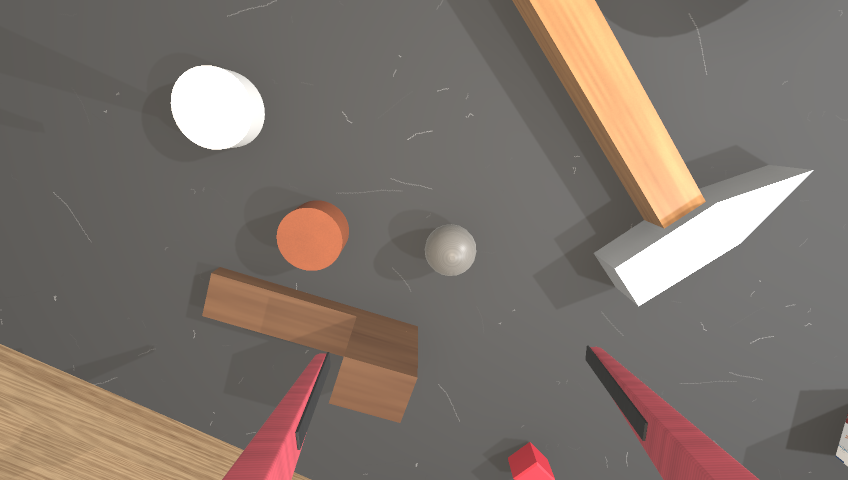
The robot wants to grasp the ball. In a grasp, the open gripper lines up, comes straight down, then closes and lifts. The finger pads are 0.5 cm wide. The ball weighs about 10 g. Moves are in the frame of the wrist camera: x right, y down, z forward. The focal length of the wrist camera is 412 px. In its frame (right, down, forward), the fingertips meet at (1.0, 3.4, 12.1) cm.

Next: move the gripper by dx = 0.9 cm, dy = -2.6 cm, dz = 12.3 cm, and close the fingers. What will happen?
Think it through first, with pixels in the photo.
Open fingertips: (392, 255) and (519, 252)
Their height above the table: 2.8 cm
Way in: clear.
The fingers overlap it by 0.4 cm from their tips.
They meet a corner or a slope.
That's too steep for friction to hold.
Answer: It slips out of the fingers as they lift.

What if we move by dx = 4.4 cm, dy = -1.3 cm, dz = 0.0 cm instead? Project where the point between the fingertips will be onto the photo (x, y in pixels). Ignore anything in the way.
(608, 310)

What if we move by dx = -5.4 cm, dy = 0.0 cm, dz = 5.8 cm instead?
(322, 318)

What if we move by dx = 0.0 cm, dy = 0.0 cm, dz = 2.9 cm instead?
(451, 333)

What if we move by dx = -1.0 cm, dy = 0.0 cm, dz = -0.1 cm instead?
(424, 356)

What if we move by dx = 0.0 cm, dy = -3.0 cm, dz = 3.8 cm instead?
(450, 250)

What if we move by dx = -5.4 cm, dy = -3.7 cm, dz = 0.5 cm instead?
(281, 228)

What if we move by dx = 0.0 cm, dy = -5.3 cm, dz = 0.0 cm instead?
(458, 174)
